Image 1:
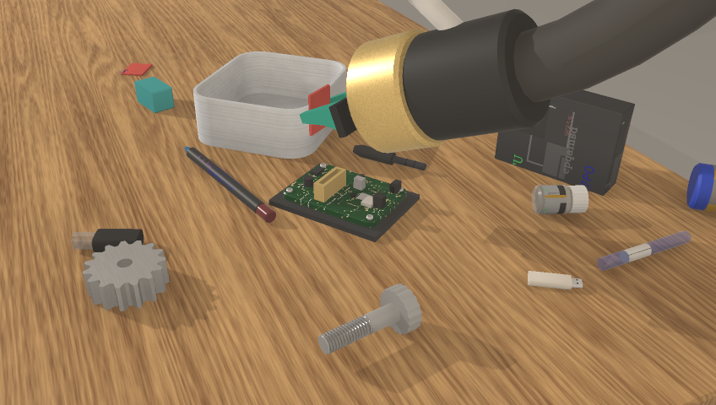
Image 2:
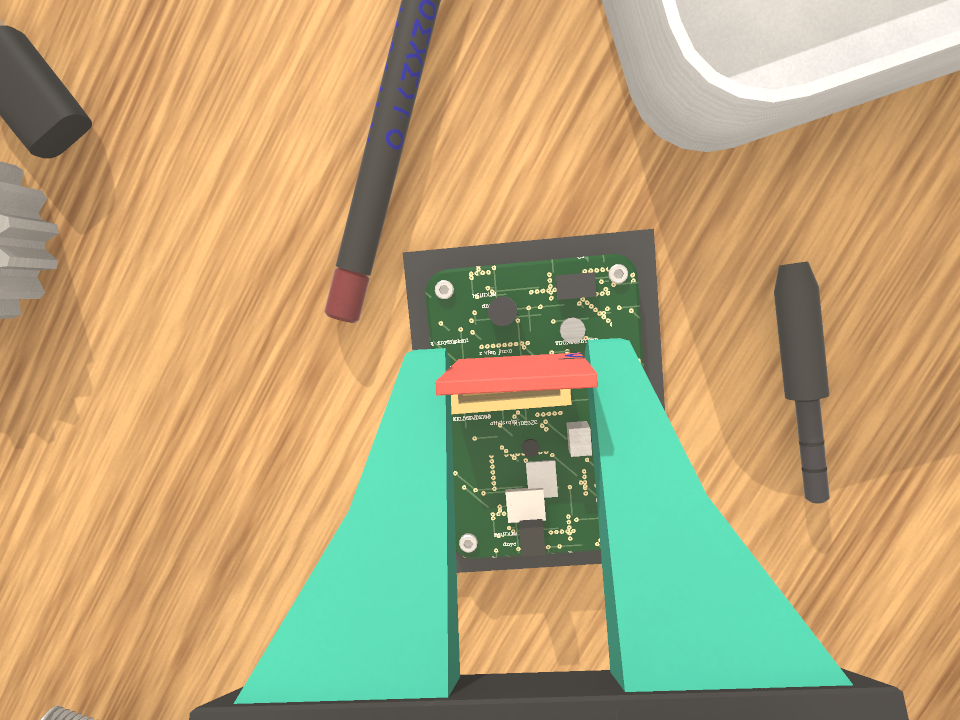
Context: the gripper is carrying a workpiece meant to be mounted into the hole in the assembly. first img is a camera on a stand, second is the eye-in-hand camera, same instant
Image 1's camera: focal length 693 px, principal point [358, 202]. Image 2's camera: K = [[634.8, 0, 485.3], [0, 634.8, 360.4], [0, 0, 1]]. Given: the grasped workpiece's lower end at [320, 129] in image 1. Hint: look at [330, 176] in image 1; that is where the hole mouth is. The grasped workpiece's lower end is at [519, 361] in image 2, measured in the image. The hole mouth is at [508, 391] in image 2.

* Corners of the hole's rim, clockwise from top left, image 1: [318, 182], [337, 168], [341, 169], [323, 184]
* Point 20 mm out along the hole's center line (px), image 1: [330, 152]
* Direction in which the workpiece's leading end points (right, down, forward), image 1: [-0.01, 0.84, 0.54]
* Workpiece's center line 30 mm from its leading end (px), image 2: [516, 382]
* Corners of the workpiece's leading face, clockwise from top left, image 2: [458, 359], [580, 352], [580, 363], [459, 369]
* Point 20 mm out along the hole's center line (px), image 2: [507, 405]
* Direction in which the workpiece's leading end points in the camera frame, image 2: [0.07, -0.11, 0.99]
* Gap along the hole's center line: 35 mm
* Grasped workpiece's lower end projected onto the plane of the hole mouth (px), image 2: [519, 346]
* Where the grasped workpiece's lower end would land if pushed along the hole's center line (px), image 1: [320, 170]
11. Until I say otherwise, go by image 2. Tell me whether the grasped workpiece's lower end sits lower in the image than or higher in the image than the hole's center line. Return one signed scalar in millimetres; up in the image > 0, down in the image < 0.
11
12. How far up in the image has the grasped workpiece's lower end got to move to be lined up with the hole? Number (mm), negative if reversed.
-11
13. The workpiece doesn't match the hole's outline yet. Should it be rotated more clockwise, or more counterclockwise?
It should be rotated more counterclockwise.
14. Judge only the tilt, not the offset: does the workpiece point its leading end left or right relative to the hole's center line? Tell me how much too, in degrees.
Right, 1 degree
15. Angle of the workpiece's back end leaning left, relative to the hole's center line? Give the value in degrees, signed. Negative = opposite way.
1
